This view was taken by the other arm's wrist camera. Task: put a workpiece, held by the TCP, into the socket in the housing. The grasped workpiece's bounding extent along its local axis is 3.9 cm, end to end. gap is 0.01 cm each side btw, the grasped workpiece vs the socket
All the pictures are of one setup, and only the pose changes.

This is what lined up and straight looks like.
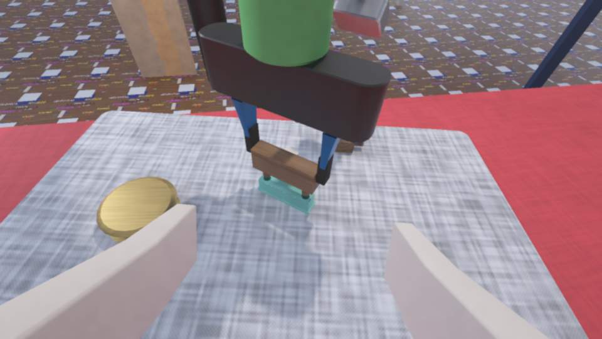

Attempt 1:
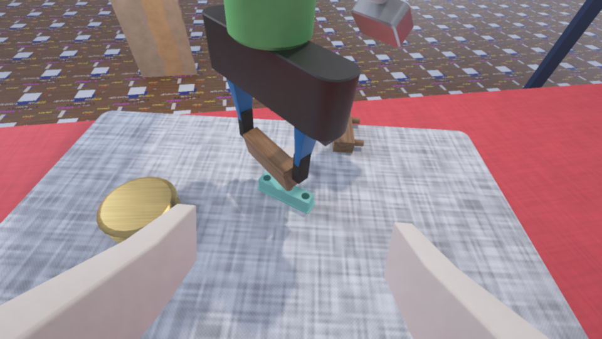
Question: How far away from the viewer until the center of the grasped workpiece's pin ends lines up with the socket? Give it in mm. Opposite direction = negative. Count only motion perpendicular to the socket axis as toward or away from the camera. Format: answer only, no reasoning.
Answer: -8.6
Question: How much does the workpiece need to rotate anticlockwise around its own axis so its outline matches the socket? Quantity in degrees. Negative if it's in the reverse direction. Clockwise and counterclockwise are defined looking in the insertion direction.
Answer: +22
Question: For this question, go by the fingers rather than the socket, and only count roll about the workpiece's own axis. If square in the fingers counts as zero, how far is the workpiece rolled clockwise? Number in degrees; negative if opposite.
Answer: +5
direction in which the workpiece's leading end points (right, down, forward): [0.09, 0.64, 0.76]

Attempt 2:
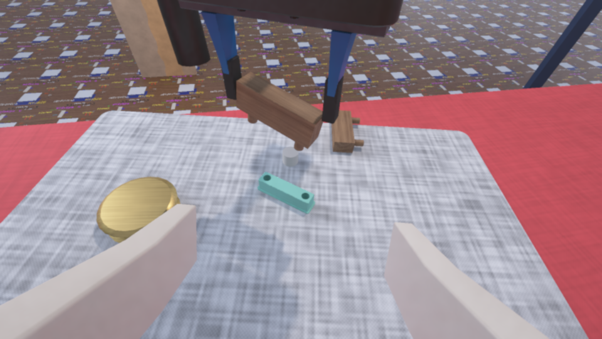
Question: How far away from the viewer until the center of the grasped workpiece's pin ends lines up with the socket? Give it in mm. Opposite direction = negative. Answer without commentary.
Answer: +1.7
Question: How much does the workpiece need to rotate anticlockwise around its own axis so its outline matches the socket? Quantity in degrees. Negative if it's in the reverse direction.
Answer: +1
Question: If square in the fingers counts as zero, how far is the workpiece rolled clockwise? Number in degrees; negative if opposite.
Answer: +8
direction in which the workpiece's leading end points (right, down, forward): [-0.19, 0.60, 0.78]

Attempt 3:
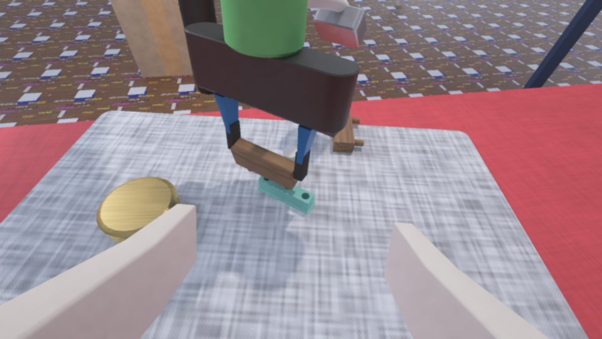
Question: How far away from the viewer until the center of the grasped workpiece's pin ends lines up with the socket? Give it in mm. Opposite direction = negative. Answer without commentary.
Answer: -13.2
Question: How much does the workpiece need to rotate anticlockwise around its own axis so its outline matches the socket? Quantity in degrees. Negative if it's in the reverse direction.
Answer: 0
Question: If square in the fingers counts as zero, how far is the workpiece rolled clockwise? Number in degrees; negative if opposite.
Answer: 0
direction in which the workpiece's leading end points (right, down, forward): [0.04, 0.56, 0.83]

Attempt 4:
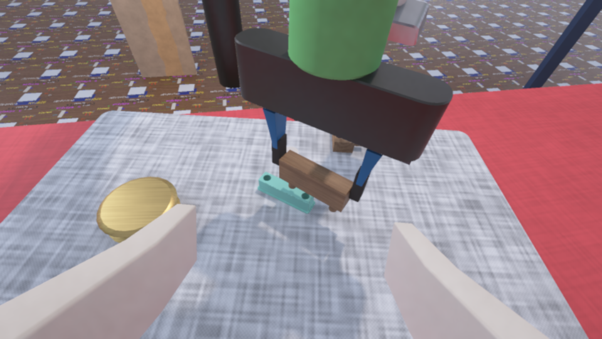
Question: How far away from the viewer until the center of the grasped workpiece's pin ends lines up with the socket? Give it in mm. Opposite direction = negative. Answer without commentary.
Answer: +17.8
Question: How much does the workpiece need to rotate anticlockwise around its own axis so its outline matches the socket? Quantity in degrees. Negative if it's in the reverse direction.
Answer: +4
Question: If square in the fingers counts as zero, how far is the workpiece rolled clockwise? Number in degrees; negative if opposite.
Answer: +4
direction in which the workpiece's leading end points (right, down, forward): [-0.06, 0.68, 0.73]

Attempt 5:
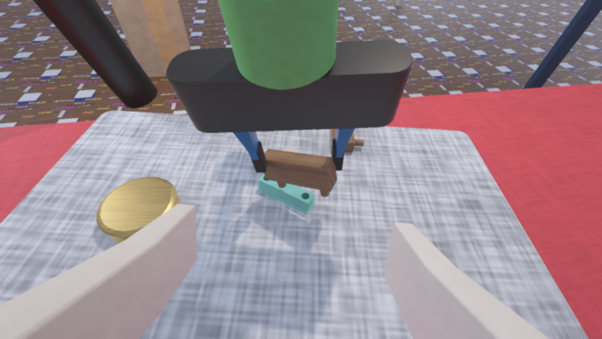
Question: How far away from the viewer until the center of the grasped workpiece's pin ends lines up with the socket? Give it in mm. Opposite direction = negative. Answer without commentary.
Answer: +14.8
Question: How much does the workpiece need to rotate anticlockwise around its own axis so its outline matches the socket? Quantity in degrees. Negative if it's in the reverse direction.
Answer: -3
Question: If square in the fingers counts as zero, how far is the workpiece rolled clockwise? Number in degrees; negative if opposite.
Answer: +25
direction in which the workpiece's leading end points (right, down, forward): [0.19, 0.77, 0.61]

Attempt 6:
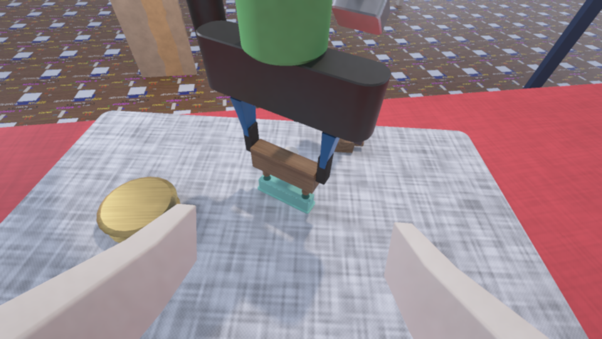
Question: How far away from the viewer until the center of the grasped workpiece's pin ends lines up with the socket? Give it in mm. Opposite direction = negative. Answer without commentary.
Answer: +0.1
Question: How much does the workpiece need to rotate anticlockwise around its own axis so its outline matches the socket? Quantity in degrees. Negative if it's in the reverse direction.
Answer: 0
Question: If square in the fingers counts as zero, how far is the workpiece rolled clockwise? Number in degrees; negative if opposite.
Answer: 0
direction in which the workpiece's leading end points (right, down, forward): [-0.03, 0.68, 0.74]

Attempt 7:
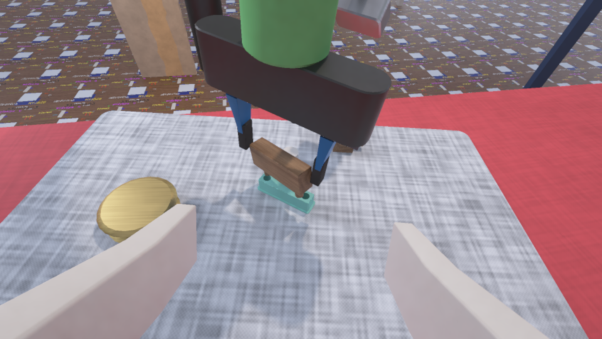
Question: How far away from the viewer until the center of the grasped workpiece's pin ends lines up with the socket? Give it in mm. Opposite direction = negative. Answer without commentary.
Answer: +2.2
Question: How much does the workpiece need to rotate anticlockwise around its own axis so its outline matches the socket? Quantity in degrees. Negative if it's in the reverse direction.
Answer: +15
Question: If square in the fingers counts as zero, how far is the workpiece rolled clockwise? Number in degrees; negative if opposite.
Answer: +15
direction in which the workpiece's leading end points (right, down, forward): [0.07, 0.73, 0.68]
